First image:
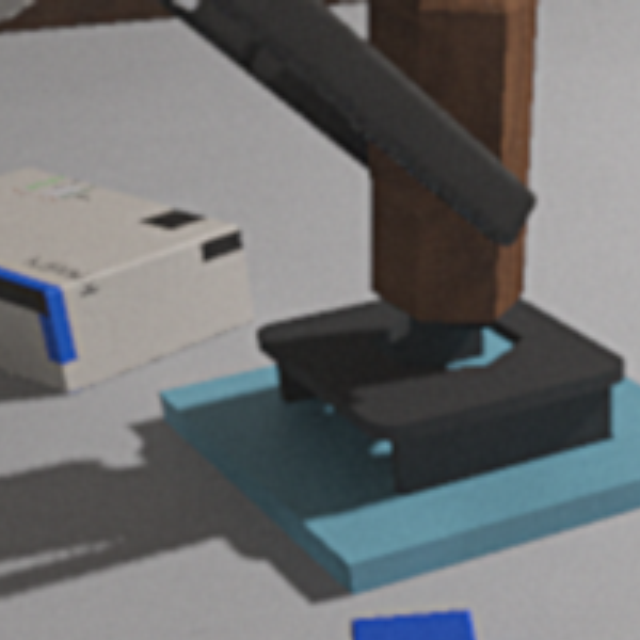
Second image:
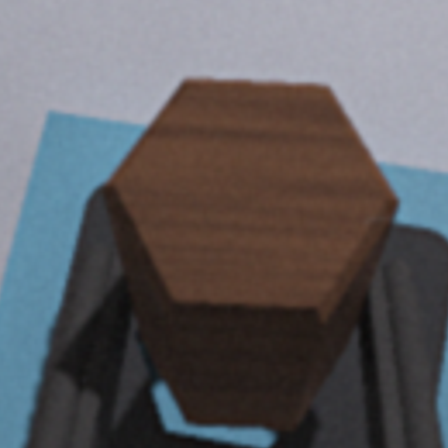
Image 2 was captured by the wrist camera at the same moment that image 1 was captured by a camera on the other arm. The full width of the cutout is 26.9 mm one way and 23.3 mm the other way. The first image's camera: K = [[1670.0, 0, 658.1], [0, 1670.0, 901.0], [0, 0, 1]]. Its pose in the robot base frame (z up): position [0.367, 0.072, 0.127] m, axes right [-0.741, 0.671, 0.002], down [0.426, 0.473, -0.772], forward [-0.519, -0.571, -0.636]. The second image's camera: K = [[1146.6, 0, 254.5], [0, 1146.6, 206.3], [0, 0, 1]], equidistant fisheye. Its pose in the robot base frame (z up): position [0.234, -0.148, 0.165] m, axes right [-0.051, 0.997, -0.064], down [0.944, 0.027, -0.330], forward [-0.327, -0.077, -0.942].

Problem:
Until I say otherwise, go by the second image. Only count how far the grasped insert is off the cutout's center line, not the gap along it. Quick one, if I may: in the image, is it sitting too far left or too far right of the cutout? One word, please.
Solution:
right

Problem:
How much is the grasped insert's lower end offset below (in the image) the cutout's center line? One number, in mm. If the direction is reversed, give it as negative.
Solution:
0

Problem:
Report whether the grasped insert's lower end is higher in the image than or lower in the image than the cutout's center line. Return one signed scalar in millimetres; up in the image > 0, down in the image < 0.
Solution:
0

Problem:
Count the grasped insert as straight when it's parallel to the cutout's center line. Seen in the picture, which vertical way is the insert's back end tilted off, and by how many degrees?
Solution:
Up, 3°

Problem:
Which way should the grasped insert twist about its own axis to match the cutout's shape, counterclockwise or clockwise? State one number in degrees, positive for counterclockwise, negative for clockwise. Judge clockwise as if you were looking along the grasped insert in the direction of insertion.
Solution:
-9

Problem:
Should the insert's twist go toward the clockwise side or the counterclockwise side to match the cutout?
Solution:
clockwise

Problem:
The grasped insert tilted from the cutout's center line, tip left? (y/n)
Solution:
yes

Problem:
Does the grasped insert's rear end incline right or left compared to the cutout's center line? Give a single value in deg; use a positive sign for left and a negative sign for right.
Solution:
-5
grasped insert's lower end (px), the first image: x=447, y=298
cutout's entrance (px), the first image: x=445, y=339
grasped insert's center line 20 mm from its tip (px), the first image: x=450, y=174
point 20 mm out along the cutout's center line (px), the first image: x=436, y=219
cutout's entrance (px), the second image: x=232, y=351
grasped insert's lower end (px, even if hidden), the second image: x=244, y=341
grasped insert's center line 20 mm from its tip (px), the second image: x=246, y=291
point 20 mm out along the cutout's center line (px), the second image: x=218, y=315
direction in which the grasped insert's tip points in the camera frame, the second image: [-0.02, 0.38, 0.92]
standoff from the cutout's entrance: 8 mm
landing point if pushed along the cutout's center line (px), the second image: x=248, y=354
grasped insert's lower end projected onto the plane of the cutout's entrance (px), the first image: x=451, y=343

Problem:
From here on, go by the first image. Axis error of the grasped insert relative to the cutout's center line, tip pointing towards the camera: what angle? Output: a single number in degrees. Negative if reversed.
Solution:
-2
